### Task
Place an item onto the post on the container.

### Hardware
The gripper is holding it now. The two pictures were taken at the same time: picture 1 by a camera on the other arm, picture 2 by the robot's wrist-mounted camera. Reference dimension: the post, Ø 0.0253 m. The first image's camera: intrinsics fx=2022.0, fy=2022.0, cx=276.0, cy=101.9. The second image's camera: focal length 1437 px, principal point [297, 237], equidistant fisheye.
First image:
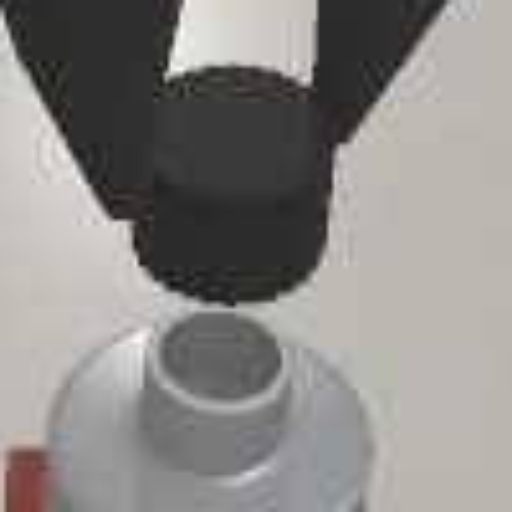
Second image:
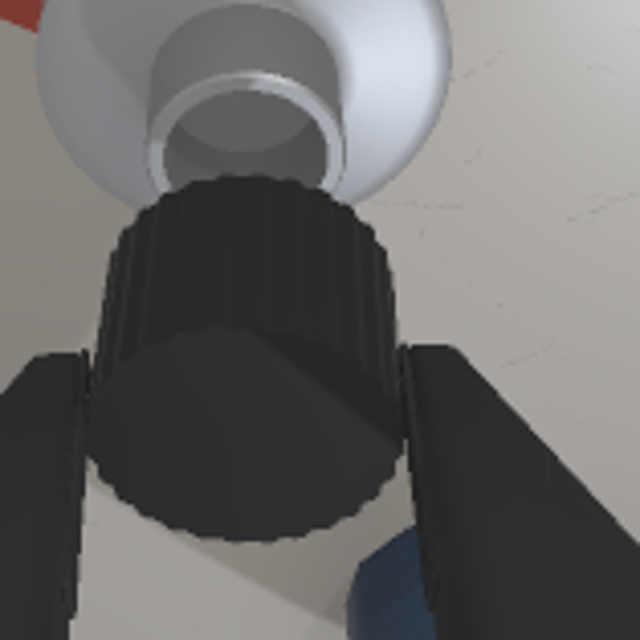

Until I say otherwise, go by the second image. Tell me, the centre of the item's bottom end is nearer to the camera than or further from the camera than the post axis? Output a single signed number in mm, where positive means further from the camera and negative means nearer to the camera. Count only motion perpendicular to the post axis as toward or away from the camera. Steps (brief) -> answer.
The second image: leading end at [249, 288], post at [246, 159]
The first image: leading end at [228, 235], post at [220, 355]
Let g be the gap along the axis, d the offset away from the second image's camera, and s the offset to the right in the second image
s ≈ 0.1 mm
In the second image it looks 14.1 mm out along the axis: 0.6 g + 0.8 d = 14.1
In the first image it looks 19.1 mm out along the axis: 0.69 g - 0.58 d + 0.44 s = 19.1
Solving: g = 26.0 mm, d = -1.9 mm
So: -1.9
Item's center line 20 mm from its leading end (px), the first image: [234, 142]
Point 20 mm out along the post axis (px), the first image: [231, 270]
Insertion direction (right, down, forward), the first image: [-0.10, 0.77, 0.63]
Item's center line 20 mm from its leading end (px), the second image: [244, 422]
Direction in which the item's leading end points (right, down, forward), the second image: [0.00, -0.64, 0.77]
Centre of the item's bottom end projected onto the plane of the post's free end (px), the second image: [246, 147]
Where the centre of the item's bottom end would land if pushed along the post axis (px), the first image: [215, 348]
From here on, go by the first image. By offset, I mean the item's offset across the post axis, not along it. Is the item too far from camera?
Yes
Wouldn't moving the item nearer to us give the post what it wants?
Yes
